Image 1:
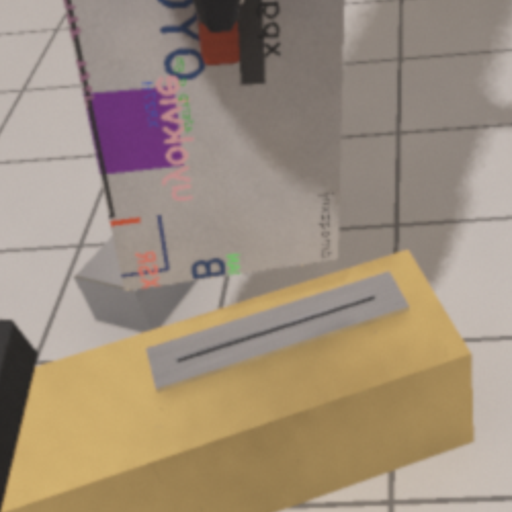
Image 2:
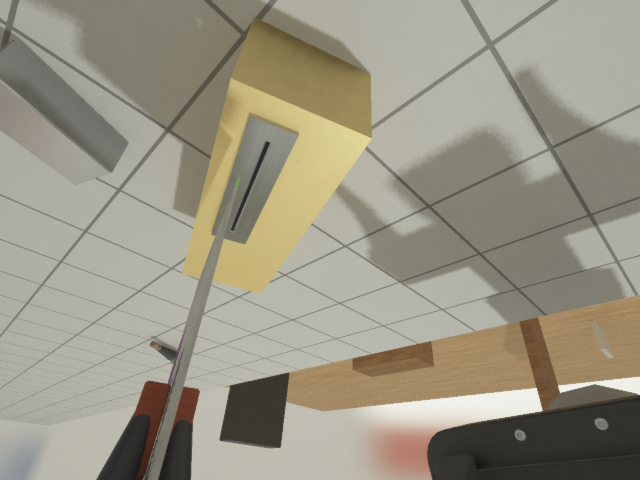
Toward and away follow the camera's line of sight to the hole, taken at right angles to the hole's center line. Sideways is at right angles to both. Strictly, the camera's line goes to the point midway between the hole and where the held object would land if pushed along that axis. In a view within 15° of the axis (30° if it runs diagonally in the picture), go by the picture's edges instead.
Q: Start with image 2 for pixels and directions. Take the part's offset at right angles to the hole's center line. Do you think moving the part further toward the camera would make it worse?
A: No
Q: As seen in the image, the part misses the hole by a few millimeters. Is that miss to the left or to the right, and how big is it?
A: To the left, 6.4 mm
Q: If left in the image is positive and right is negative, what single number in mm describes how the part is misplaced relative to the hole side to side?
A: +6.4 mm
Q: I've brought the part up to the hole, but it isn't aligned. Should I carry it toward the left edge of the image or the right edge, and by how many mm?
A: The right edge, 6.4 mm
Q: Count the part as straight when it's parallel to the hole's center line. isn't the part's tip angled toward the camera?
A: no
